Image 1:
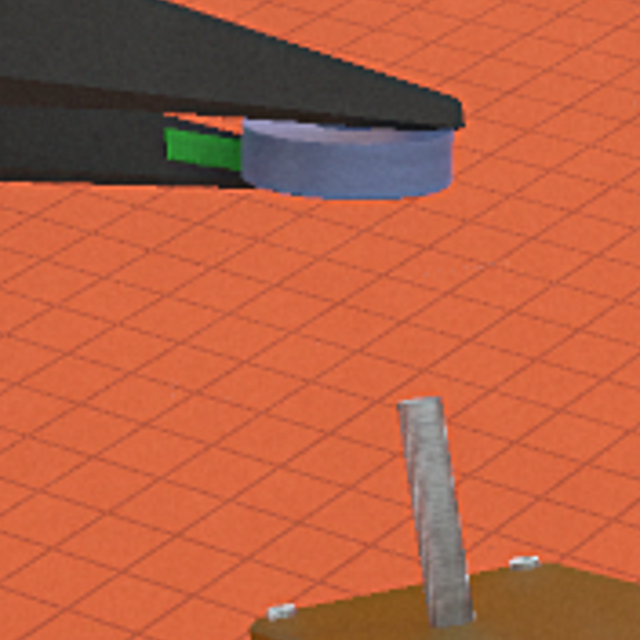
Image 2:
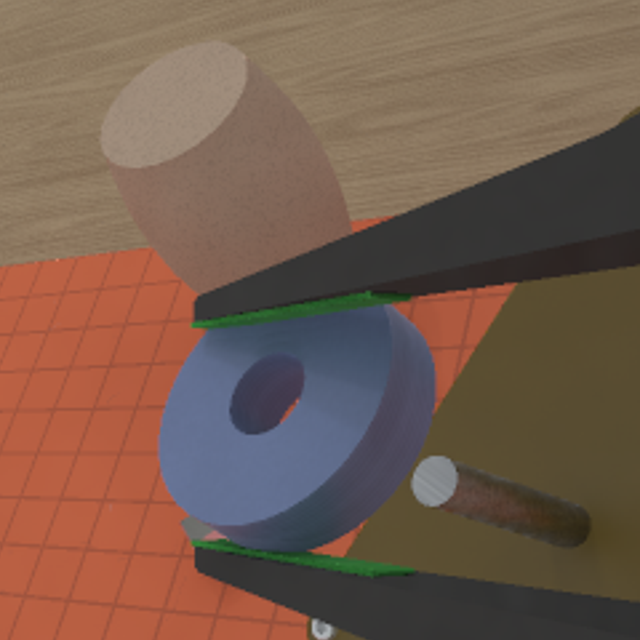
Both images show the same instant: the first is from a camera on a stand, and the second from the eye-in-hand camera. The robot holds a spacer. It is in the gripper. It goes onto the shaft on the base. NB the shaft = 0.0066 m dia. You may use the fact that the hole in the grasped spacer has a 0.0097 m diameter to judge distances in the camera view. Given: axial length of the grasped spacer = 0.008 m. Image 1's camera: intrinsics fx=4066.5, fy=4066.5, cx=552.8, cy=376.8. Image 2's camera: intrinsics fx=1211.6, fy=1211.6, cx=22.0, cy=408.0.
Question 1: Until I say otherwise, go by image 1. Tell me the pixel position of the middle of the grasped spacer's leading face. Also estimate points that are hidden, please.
[346, 179]

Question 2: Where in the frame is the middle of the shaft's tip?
[419, 400]

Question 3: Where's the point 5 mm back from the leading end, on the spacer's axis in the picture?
[347, 145]

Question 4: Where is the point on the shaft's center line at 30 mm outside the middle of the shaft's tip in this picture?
[388, 194]

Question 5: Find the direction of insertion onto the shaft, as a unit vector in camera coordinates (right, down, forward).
[0.14, 0.98, 0.10]

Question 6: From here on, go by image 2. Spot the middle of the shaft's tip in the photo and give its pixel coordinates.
[434, 480]

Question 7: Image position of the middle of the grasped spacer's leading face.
[312, 427]

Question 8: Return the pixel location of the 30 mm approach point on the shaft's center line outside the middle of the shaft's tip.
[278, 428]

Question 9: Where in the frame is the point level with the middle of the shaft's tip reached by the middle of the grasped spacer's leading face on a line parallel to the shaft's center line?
[487, 486]

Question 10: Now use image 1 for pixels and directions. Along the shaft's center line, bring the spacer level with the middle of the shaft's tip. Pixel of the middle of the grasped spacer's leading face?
[381, 409]

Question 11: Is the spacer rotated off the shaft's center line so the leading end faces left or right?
Left

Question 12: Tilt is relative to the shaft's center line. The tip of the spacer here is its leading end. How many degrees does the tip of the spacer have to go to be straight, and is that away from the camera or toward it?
9°, toward the camera

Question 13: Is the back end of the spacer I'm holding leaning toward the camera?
Yes.

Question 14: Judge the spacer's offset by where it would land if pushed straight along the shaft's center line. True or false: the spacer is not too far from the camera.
True

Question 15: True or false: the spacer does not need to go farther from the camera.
False

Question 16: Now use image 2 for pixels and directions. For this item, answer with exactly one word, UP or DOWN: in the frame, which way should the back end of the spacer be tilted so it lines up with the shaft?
DOWN

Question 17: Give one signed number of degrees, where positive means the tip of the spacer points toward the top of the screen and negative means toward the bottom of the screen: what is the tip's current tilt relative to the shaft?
-13
